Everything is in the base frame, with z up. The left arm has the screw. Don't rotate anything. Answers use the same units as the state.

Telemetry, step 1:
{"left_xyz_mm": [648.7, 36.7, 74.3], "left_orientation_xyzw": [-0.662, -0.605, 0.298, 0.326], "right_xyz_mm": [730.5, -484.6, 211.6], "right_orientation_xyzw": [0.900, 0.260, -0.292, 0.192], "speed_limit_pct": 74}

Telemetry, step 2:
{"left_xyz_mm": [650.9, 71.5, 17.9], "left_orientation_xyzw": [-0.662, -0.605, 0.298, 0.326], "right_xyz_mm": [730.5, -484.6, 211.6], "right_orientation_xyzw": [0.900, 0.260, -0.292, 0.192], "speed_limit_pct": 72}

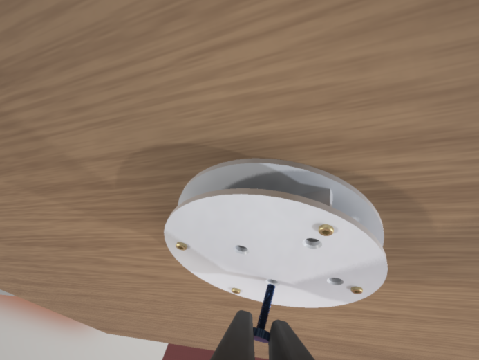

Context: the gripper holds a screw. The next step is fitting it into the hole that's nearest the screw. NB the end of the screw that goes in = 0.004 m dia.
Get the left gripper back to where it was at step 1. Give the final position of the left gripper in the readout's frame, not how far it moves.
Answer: [648.7, 36.7, 74.3]

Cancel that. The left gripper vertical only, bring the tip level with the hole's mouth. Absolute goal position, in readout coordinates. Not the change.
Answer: [650.9, 71.5, 15.4]

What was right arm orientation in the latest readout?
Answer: [0.900, 0.260, -0.292, 0.192]
